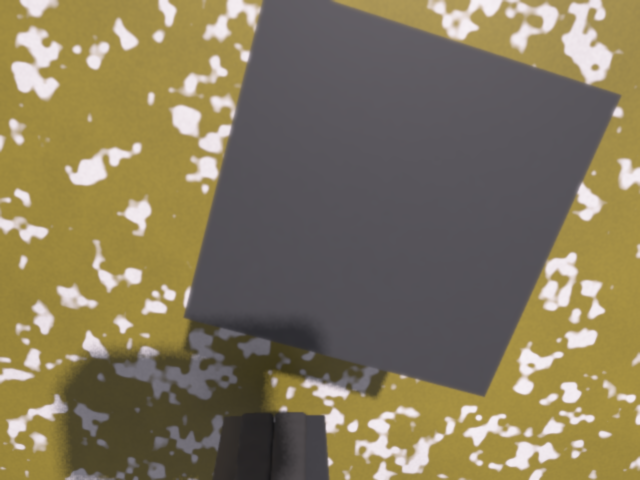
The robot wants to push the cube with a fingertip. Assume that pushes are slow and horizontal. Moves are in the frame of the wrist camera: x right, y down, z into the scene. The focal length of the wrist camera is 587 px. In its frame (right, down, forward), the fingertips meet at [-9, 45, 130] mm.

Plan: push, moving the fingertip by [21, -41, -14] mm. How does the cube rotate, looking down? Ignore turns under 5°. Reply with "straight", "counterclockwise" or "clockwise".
counterclockwise

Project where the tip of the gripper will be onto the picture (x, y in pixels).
[377, 260]

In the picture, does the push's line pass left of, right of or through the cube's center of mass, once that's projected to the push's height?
Right of it
